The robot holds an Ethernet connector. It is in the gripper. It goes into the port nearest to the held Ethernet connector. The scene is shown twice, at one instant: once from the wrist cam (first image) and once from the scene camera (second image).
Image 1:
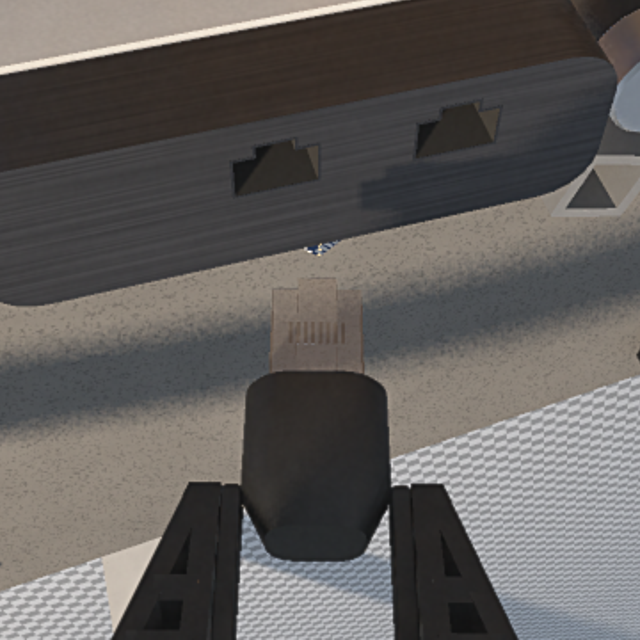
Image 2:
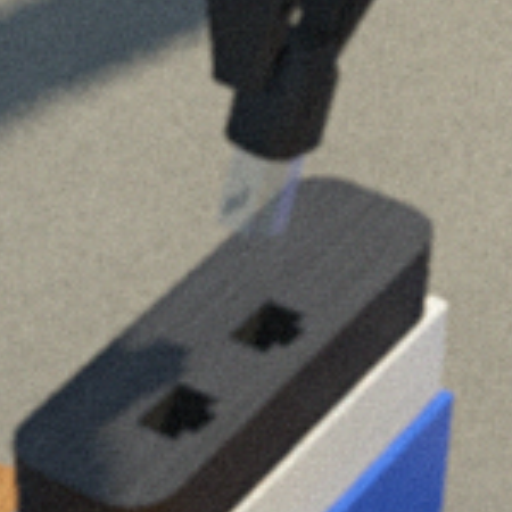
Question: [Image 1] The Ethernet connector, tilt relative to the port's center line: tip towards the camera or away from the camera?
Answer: away
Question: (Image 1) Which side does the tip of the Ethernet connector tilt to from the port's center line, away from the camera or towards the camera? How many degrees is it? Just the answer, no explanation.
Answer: 8 degrees away
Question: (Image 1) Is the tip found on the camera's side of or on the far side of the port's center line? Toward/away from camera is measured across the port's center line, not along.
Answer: far side
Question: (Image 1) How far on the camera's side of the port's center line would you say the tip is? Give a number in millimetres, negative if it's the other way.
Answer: -3.8
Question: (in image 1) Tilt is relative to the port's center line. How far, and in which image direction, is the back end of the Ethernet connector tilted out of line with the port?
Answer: 15° to the left
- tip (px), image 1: [317, 304]
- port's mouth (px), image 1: [276, 171]
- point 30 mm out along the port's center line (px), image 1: [335, 347]
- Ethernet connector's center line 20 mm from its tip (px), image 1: [316, 435]
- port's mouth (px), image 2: [266, 326]
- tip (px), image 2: [249, 221]
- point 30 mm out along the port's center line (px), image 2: [271, 183]
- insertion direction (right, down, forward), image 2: [0.01, 0.75, 0.66]
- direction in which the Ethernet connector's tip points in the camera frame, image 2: [-0.22, 0.83, 0.51]
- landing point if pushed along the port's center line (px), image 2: [246, 318]
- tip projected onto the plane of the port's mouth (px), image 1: [278, 188]
